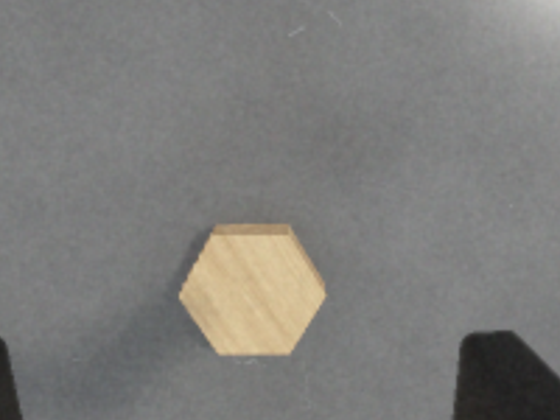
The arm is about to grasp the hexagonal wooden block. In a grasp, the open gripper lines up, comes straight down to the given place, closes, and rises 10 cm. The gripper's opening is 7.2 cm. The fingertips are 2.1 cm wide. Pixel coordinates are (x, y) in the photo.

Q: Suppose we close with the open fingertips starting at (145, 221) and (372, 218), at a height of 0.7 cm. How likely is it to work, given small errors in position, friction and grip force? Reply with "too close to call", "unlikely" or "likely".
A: too close to call
